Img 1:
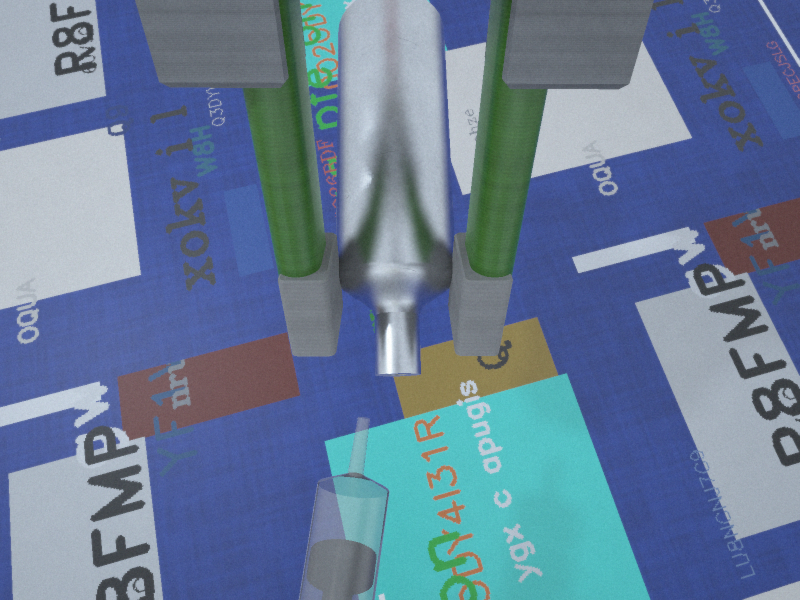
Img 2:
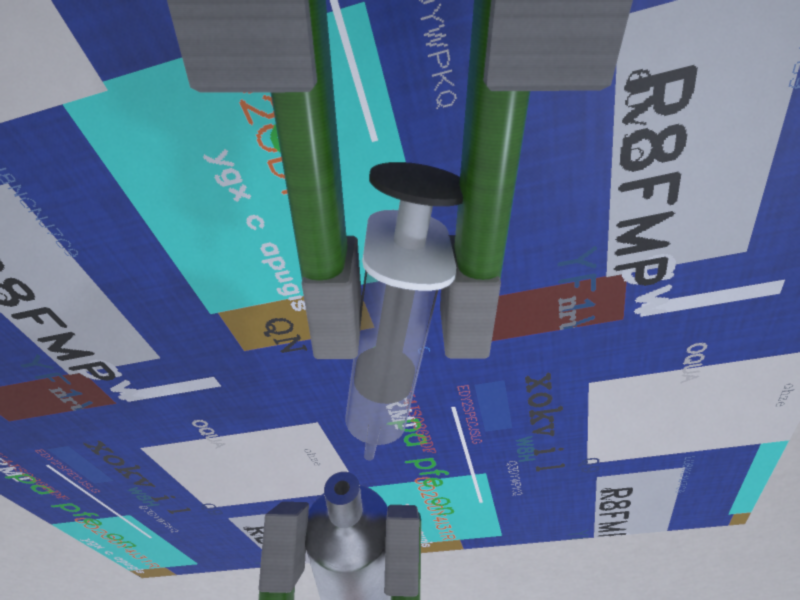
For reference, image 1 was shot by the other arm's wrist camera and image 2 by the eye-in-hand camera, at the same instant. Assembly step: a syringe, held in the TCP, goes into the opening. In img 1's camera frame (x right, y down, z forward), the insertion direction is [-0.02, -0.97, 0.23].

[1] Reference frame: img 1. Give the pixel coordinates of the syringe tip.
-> [364, 417]
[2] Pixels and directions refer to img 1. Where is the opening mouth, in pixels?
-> [398, 374]
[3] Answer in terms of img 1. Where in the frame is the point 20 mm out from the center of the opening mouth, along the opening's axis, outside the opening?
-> [399, 457]
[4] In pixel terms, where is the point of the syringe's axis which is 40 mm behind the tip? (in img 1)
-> [339, 581]
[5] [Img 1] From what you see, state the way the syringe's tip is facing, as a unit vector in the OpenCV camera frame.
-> [0.14, -0.98, 0.15]
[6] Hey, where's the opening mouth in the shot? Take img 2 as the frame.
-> [341, 487]
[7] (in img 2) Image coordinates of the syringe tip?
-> [368, 456]
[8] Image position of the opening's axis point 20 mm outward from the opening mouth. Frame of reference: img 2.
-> [336, 452]
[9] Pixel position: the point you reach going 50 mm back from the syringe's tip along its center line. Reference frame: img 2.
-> [391, 335]
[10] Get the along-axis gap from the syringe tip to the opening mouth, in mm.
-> 10.6 mm
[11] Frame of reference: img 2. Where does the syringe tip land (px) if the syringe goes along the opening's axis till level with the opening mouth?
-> [370, 474]
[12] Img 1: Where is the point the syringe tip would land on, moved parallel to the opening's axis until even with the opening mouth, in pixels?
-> [363, 376]
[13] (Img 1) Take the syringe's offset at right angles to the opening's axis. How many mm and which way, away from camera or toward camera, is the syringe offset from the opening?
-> 5.3 mm away from the camera.
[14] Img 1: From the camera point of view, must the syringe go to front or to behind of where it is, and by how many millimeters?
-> To front, 5.3 mm
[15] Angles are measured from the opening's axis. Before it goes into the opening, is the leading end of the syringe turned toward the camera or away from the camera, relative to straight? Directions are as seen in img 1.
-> toward
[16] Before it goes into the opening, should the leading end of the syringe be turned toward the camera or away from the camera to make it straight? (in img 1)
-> away
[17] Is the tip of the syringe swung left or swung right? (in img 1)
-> It's swung right.
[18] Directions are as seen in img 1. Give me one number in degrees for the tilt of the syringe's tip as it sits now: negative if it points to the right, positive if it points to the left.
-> -9.1°
